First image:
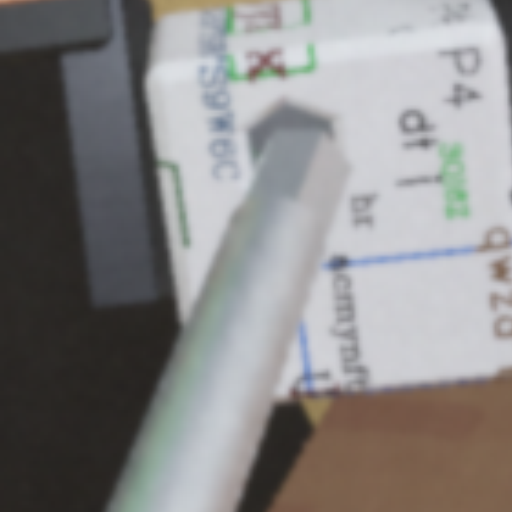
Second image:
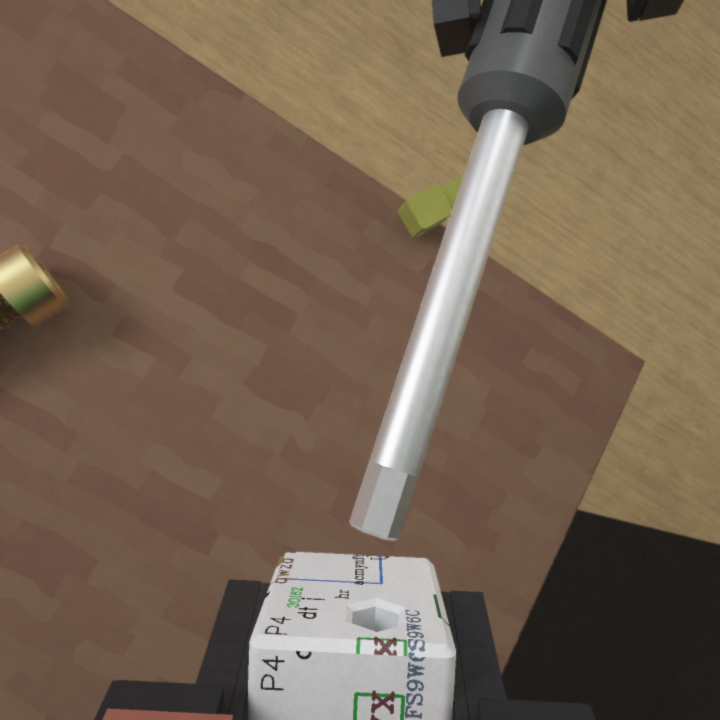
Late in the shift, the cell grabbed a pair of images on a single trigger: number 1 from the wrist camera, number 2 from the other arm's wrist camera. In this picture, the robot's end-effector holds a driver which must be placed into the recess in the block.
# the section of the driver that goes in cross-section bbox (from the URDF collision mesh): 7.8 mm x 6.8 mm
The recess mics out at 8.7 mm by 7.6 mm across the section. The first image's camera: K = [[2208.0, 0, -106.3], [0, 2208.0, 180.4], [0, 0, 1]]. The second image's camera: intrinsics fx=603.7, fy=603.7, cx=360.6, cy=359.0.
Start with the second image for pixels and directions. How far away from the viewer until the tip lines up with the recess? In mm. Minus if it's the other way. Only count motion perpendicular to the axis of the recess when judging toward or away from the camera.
+4.6
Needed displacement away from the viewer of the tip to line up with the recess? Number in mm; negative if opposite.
+4.6
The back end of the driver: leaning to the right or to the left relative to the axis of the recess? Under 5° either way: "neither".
Right
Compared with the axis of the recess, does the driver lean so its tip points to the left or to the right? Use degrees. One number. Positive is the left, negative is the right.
+16
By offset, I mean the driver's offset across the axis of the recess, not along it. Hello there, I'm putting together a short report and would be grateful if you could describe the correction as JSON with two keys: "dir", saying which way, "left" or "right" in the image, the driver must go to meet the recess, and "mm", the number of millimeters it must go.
{"dir": "right", "mm": 1.1}
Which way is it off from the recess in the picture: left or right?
Left
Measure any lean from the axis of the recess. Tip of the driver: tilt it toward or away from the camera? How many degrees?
Away, 14°
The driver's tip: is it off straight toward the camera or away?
Toward, by 14°.
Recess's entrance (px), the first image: (291, 152)
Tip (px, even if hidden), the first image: (305, 161)
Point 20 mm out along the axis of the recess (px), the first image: (298, 240)
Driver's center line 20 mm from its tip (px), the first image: (245, 317)
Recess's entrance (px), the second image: (376, 614)
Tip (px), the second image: (372, 533)
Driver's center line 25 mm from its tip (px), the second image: (423, 376)
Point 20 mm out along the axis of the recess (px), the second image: (382, 491)
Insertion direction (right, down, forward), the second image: [-0.05, 1.00, 0.08]
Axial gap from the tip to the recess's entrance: 14.8 mm
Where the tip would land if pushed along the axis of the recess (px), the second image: (368, 628)
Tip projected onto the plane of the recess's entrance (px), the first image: (300, 102)
